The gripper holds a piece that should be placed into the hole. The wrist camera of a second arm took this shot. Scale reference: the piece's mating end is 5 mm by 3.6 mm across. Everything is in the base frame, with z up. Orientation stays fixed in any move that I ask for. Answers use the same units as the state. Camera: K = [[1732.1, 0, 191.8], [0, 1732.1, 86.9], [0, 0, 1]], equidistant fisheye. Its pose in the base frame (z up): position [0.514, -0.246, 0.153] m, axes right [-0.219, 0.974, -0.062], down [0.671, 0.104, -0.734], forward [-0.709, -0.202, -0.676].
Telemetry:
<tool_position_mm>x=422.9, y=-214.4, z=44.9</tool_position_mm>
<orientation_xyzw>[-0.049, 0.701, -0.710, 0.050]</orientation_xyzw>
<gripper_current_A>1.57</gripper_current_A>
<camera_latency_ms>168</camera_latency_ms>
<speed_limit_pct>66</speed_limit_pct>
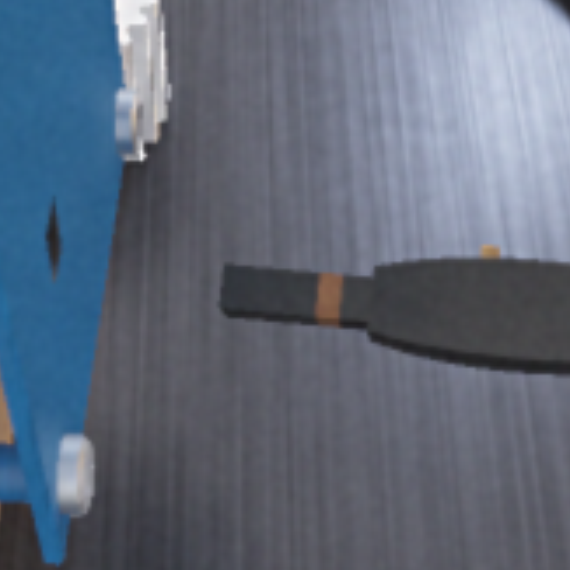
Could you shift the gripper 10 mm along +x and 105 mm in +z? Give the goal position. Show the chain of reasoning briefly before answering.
Now at x=422.9, y=-214.4, z=44.9
Move by x=10.0, y=0.0, z=105.0
x: 422.9 + 10.0 = 432.9
y: -214.4 + 0.0 = -214.4
z: 44.9 + 105.0 = 149.9
Final answer: x=432.9, y=-214.4, z=149.9

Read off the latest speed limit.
66%
